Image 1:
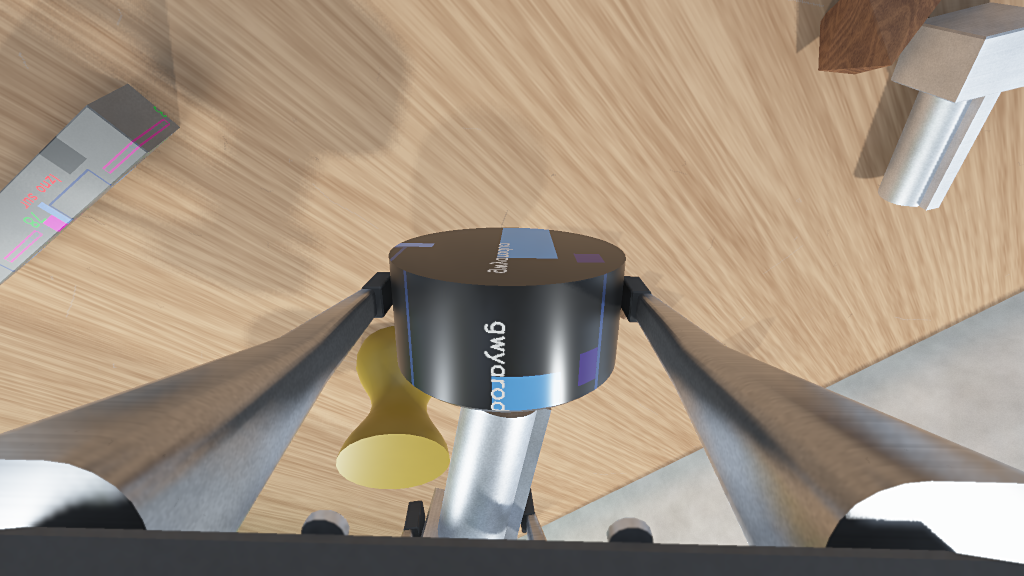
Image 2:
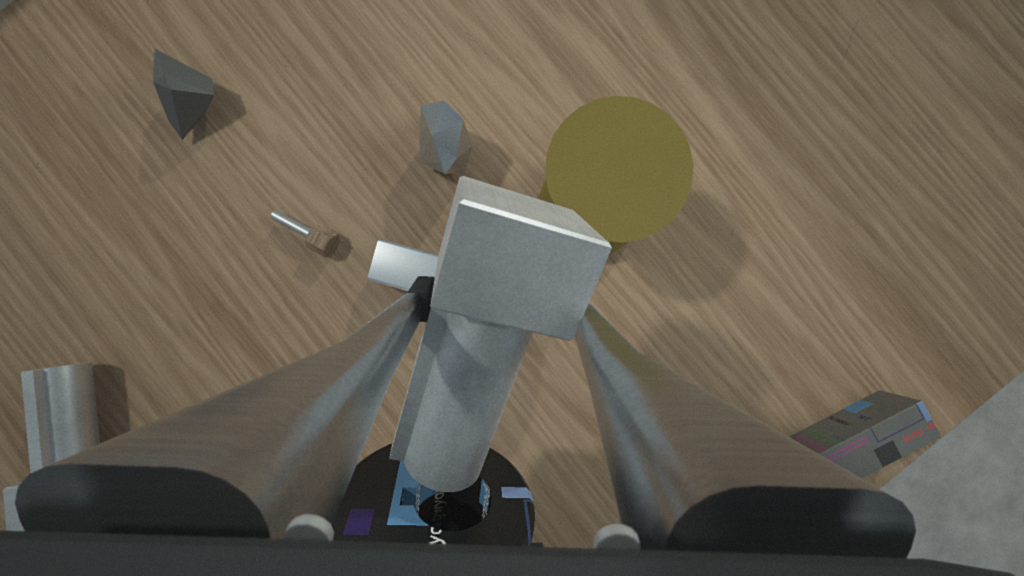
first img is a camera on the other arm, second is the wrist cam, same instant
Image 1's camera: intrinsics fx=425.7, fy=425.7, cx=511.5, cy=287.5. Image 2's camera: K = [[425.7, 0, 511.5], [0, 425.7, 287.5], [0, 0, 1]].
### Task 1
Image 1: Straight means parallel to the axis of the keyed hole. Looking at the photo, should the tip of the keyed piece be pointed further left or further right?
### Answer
It should be pointed further left.

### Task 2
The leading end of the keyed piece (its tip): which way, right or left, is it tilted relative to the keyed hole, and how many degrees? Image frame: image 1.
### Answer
Right, 11.0°

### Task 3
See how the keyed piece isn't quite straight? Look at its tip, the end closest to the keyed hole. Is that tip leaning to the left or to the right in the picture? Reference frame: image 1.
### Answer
Right

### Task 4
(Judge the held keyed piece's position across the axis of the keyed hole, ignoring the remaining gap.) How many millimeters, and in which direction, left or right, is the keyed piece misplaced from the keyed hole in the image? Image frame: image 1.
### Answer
5 mm, right

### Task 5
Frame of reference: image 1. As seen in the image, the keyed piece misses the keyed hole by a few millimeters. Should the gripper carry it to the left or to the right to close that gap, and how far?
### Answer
To the left, 5 mm
